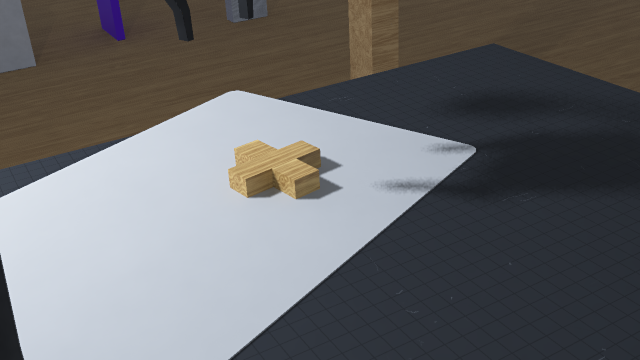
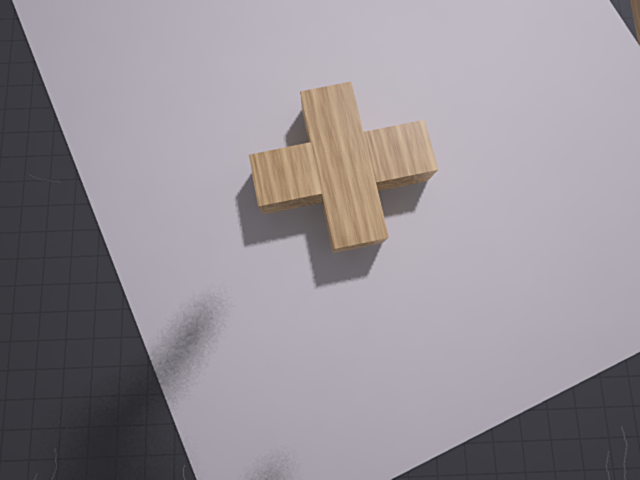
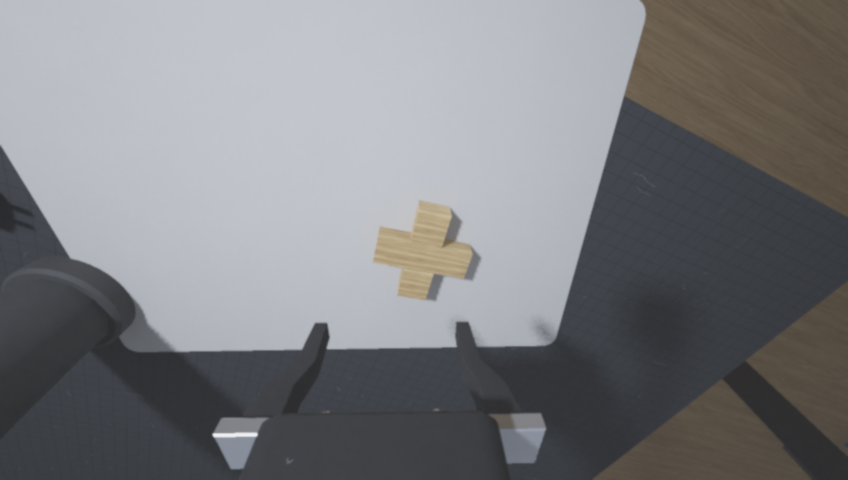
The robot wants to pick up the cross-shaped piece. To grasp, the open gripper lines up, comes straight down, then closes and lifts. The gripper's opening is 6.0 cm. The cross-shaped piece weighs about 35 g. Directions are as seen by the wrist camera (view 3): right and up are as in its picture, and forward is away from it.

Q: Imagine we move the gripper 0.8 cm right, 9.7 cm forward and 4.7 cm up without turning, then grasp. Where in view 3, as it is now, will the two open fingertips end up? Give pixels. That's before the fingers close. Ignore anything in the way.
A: (375, 234) and (453, 234)

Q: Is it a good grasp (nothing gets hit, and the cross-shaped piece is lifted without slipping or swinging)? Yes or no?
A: No
